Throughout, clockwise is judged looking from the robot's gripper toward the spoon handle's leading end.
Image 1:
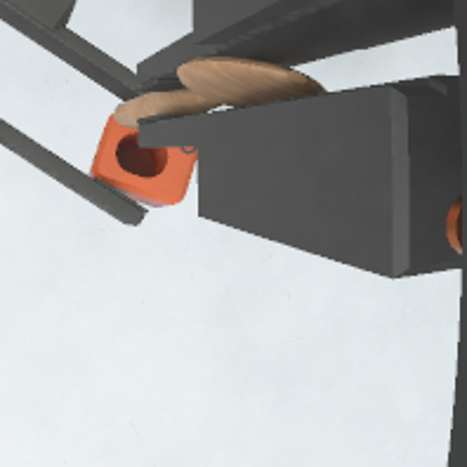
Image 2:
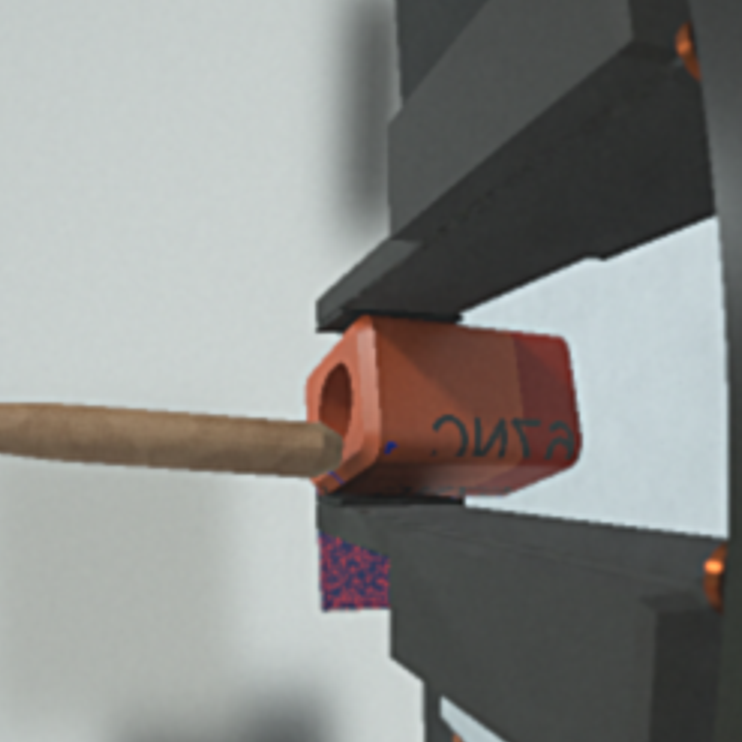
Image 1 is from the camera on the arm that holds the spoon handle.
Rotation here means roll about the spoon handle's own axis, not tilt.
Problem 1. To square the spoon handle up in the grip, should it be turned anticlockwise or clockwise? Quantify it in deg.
anticlockwise, 18.6 deg
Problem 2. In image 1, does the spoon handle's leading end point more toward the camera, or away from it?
away
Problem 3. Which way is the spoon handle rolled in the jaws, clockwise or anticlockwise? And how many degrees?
clockwise, 18.6 deg
